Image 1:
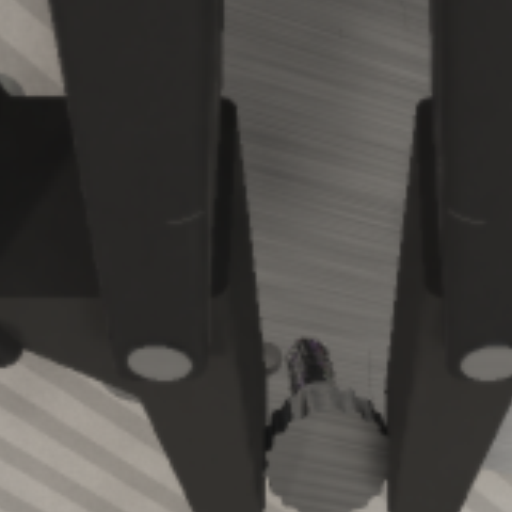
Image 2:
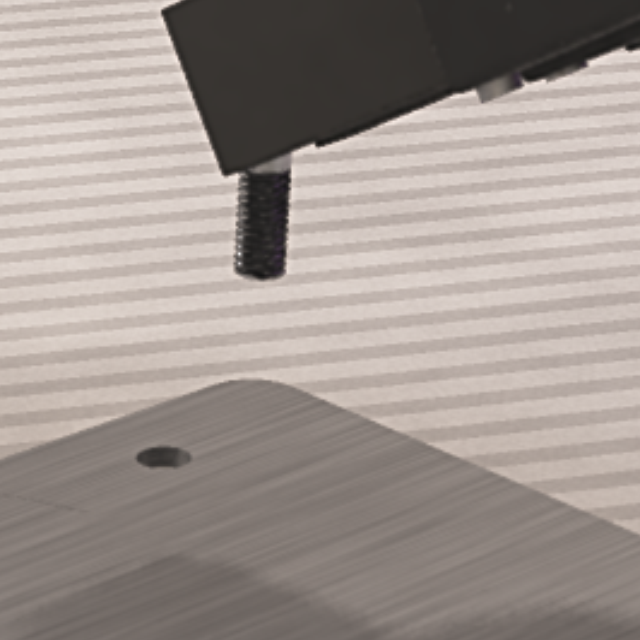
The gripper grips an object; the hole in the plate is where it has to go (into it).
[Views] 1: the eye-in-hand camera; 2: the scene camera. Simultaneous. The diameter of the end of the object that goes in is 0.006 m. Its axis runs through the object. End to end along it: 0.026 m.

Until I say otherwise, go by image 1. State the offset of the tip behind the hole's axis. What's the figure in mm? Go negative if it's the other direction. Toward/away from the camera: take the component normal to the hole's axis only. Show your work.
Image 1: tip at [307, 356], hole at [263, 359]
Image 2: tip at [259, 272], hole at [163, 457]
Let g be the gap along the axis, d the offset away from image 1's camera, and s the offset to the right in image 1
s ≈ 6.4 mm
In image 1 it looks 0.7 mm out along the axis: 0.47 g + 0.88 d - 0.04 s = 0.7
In image 2 it looks 20.5 mm out along the axis: 0.91 g + 0.14 d - 0.38 s = 20.5
Solving: g = 27.3 mm, d = -13.5 mm
Answer: -13.5
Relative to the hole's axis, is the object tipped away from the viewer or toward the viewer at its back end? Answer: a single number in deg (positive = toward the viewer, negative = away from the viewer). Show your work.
Tip at [307, 356]
20 mm back along its center line: [323, 435]
If it were straight, that would be at [329, 437]
The difference has a component of 3.6 px toward the viewer
At about 7.26 px/mm, that's 3.6 / 7.26 = 0.5 mm
Its back end leans asin(0.5 / 20) = 1° that way, so its tip points away from the viewer
Answer: +1
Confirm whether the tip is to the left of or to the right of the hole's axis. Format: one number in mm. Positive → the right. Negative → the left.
+6.4
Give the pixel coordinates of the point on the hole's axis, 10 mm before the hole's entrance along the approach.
[269, 390]
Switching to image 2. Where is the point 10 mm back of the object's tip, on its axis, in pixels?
[264, 186]
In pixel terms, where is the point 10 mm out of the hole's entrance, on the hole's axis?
[164, 378]
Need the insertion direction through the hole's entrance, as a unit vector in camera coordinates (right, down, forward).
[0.00, 0.90, 0.44]
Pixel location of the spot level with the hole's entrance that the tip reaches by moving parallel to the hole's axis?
[256, 496]
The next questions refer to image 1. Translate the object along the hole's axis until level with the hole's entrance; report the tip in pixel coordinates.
[284, 273]
